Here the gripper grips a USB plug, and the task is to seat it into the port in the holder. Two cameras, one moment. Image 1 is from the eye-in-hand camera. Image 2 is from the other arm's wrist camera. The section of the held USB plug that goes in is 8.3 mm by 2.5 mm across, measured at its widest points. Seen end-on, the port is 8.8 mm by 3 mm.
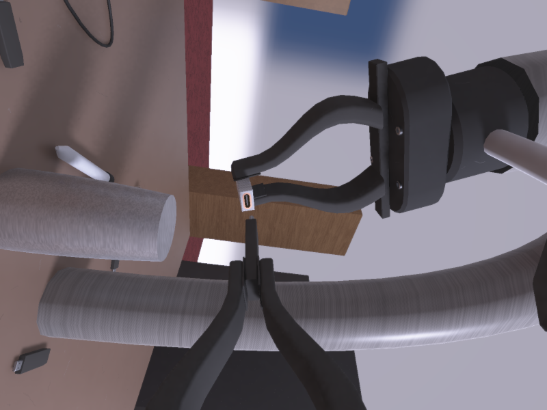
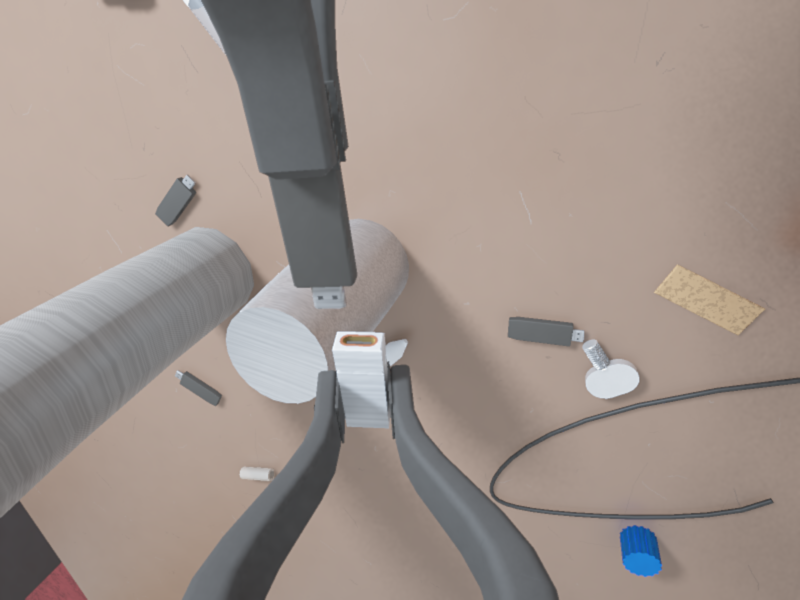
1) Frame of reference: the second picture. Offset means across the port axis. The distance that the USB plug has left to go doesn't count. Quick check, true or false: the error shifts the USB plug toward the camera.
False

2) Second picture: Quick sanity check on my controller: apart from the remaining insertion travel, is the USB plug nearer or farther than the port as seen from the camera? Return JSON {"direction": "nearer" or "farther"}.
{"direction": "farther"}

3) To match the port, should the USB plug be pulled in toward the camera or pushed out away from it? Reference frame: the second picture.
Pulled in

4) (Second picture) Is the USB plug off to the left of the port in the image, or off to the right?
It's off to the left.

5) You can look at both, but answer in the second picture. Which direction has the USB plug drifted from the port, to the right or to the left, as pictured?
It has drifted to the left.

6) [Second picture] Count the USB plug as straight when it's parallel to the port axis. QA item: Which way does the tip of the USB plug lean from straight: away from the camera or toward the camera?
The tip leans 8° toward the camera.

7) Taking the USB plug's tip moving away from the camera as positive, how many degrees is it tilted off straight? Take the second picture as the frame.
-8°

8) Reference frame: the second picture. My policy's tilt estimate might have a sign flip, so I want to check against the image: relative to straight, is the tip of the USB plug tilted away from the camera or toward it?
The tip is tilted toward the camera.
